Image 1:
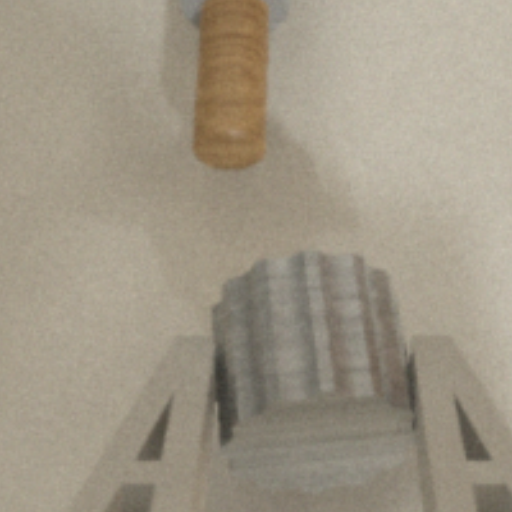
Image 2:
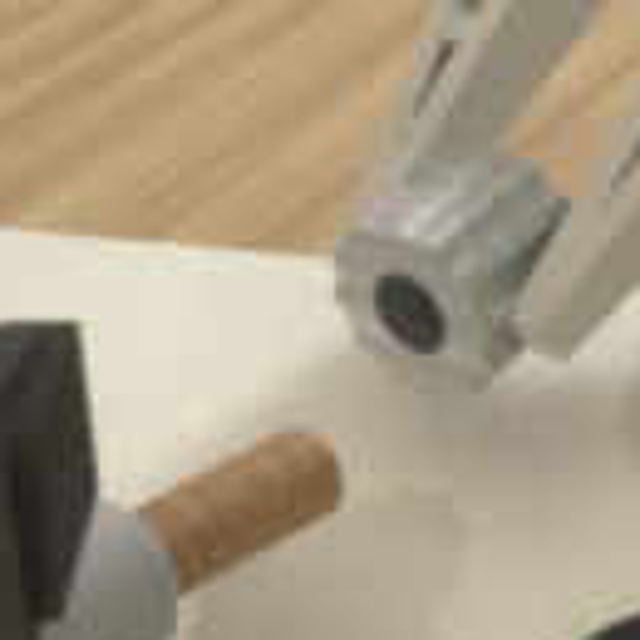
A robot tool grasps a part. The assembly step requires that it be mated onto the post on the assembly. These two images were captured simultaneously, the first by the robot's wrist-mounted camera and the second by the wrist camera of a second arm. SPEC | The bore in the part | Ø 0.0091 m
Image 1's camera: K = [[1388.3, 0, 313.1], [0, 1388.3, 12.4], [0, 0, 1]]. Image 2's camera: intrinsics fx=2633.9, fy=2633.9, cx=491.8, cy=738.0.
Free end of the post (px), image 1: (229, 153)
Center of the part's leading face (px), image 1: (304, 305)
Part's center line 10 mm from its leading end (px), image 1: (314, 388)
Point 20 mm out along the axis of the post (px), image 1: (222, 308)
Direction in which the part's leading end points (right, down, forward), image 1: [-0.11, -0.70, 0.71]
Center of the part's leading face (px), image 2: (409, 313)
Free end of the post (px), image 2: (314, 467)
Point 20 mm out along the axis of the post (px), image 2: (467, 383)
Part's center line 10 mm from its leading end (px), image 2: (471, 262)
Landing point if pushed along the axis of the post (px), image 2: (243, 399)
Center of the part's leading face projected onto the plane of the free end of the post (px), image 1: (305, 135)

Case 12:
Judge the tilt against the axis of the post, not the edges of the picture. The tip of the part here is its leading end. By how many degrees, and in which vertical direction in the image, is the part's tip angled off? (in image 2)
10° down

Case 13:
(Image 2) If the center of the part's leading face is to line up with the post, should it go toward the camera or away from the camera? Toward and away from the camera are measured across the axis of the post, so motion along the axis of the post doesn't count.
Toward

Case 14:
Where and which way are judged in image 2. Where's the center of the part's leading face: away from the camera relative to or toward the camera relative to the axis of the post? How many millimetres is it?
5.1 mm away

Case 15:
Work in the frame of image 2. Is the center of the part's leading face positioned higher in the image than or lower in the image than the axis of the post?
Higher

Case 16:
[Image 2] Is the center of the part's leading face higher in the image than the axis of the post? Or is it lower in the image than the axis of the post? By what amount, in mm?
8.5 mm higher

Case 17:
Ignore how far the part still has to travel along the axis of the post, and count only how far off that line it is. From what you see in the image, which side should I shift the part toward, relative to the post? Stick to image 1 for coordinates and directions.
The left

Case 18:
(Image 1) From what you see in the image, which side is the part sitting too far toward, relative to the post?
The right
